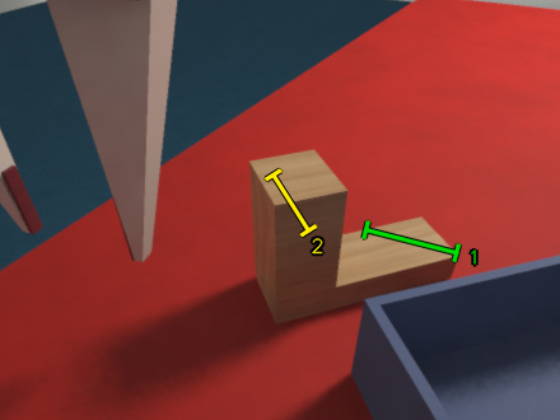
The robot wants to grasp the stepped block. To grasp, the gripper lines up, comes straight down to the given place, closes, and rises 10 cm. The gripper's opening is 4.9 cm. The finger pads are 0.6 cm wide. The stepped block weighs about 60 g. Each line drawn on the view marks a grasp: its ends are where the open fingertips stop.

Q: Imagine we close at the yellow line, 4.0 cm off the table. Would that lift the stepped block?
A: No
